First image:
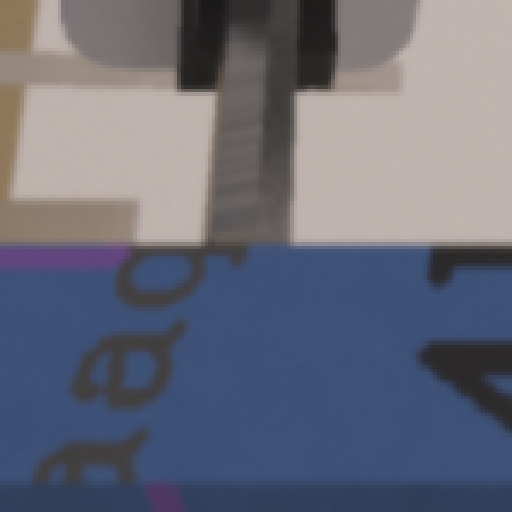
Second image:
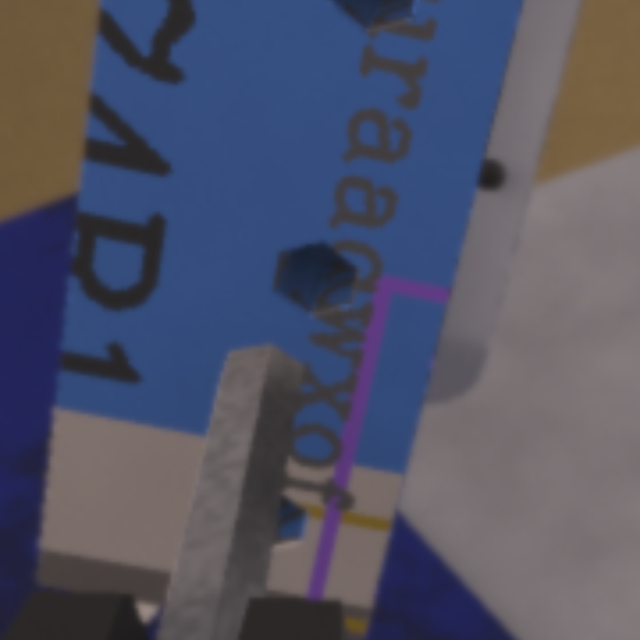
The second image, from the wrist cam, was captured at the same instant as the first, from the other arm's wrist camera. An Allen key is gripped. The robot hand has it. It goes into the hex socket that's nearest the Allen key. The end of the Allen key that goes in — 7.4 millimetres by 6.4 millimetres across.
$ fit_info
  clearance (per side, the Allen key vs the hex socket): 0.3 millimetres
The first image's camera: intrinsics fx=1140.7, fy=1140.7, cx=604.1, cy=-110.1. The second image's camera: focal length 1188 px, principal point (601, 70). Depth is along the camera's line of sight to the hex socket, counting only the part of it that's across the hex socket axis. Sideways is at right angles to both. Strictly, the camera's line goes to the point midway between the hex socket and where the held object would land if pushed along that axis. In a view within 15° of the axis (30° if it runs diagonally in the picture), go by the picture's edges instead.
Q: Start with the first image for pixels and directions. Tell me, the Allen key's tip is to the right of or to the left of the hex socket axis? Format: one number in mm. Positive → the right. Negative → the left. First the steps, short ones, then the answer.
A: Leading end at (245, 256), hex socket at (250, 353)
Gap along the axis ≈ 10.0 mm
Pushed straight in, it lands at (210, 369)
Its miss has a component of 34.2 px to the left
Scale that way ≈ 14.02 px/mm
Offset = 34.2 / 14.02 = 2.4 mm
Final answer: -2.4
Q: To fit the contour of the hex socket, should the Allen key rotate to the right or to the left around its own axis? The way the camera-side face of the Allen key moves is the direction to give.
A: right
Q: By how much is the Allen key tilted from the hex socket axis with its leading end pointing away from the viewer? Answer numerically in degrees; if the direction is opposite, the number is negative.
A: 3
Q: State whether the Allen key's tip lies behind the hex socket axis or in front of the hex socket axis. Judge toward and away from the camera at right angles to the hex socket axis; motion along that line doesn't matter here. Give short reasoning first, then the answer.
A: The first image: leading end at (245, 256), hex socket at (250, 353)
The second image: leading end at (263, 368), hex socket at (316, 279)
Let g be the gap along the axis, d the offset away from the first image's camera, and s the offset to the right in the first image
s ≈ -2.4 mm
In the first image it looks 6.9 mm out along the axis: 0.85 g - 0.53 d - 0.01 s = 6.9
In the second image it looks -1.5 mm across the axis (right is positive): -0.88 d - 0.47 s = -1.5
Solving: g = 10.0 mm, d = 3.0 mm
Final answer: behind
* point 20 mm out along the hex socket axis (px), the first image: (309, 145)
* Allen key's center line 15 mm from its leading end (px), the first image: (255, 109)
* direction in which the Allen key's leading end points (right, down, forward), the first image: [0.18, 0.65, -0.74]
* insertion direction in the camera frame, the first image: [0.00, 0.57, -0.82]
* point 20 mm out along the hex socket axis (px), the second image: (262, 417)
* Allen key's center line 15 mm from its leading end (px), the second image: (231, 518)
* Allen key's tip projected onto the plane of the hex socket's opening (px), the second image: (289, 304)
